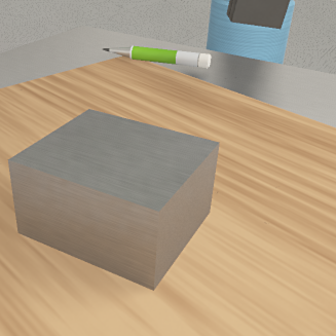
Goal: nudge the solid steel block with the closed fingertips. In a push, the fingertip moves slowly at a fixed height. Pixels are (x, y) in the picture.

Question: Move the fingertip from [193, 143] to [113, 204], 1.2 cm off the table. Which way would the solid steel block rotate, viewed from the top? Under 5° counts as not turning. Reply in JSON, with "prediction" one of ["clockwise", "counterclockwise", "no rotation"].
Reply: {"prediction": "no rotation"}

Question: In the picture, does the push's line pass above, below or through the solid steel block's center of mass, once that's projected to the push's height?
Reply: Through it

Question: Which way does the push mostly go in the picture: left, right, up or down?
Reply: left
